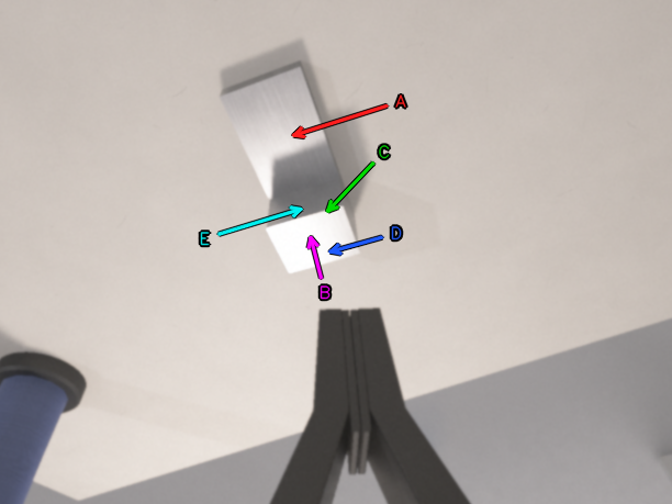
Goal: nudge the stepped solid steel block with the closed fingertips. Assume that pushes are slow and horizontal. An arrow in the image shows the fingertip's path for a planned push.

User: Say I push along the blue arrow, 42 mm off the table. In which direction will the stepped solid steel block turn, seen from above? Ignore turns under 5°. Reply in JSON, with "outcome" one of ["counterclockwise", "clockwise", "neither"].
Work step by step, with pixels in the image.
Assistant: The push goes from [381, 237] to [330, 251].
In the image, it goes mostly left.
The center of mass is at [304, 195]. Projected to the push's height, it's at [304, 215].
The push's line passes below the center of mass.
Pushing left, below the center of mass, turns it clockwise.
Answer: {"outcome": "clockwise"}
